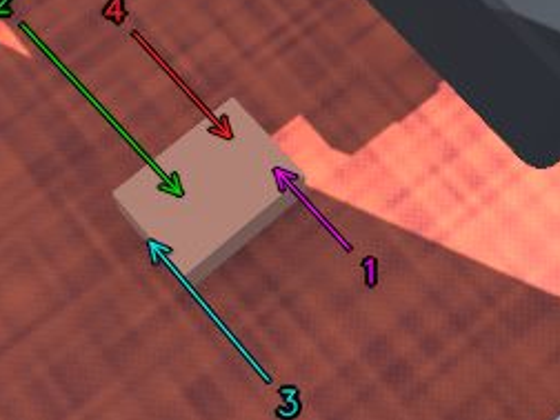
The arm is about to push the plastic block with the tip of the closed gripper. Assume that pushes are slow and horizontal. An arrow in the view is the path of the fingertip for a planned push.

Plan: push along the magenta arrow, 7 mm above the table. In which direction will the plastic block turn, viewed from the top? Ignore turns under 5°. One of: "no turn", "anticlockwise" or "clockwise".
anticlockwise
